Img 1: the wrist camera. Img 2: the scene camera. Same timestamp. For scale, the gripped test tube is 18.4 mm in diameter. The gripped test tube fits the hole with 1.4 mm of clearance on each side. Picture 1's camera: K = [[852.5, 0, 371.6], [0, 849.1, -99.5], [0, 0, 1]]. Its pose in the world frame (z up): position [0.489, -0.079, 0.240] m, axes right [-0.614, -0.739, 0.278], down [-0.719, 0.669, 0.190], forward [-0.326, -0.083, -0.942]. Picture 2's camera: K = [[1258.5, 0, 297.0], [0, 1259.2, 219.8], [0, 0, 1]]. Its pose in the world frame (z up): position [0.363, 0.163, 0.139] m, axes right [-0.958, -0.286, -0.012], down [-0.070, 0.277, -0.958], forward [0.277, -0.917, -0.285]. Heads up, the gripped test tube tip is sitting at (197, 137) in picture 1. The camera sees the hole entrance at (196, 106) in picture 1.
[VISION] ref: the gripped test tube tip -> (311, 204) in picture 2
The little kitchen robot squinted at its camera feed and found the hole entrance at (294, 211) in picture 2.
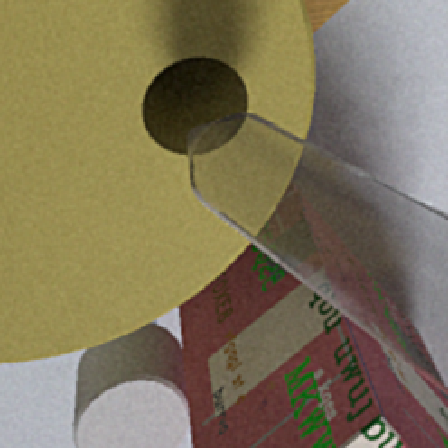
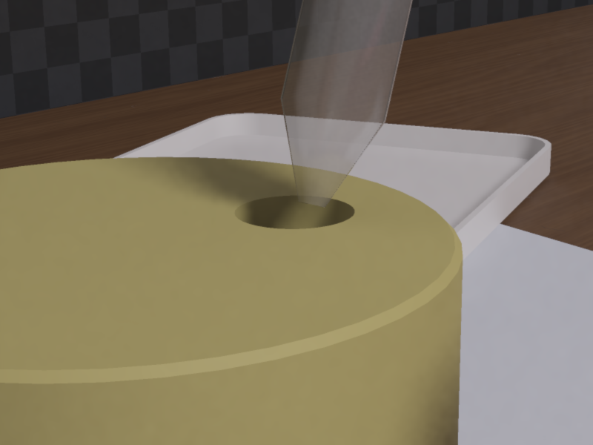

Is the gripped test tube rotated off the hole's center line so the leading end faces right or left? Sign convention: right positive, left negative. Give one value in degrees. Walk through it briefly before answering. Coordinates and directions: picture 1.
Leading end at (197, 137)
50 mm back along its center line: (339, 228)
If it were straight, that would be at (227, 295)
The difference has a component of 124.6 px right
At about 6.93 px/mm, that's 124.6 / 6.93 = 18.0 mm
Its rear end leans asin(18.0 / 50) = 21° that way, so its leading end points left
=> -21

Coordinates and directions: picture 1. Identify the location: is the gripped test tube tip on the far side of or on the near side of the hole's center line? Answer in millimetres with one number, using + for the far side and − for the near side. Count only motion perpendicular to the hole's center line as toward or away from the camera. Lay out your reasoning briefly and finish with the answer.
Picture 1: leading end at (197, 137), hole at (196, 106)
Picture 2: leading end at (311, 204), hole at (294, 211)
Let g be the gap along the axis, d the offset away from picture 1's camera, and s the offset to the right in picture 1
s ≈ -0.9 mm
In picture 1 it looks 6.0 mm out along the axis: 0.42 g + 0.91 d + 0.01 s = 6.0
In picture 2 it looks 1.1 mm out along the axis: 0.96 g - 0.21 d + 0.18 s = 1.1
Solving: g = 2.5 mm, d = 5.4 mm
=> +5.4

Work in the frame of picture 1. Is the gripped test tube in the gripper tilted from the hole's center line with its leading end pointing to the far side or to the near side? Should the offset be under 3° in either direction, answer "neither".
Far side

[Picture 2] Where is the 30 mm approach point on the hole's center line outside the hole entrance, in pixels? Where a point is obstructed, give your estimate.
(292, 40)

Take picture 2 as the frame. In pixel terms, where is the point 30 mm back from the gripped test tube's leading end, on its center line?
(350, 33)

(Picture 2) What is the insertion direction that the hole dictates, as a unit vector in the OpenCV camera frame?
[0.01, 0.96, 0.29]

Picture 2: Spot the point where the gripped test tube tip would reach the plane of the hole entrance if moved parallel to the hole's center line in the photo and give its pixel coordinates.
(311, 218)

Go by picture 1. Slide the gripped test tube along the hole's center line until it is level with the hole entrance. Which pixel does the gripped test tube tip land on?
(196, 132)

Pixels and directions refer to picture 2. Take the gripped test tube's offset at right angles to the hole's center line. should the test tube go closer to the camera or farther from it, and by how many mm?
farther from the camera, 4.7 mm

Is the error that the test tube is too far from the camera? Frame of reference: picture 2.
No
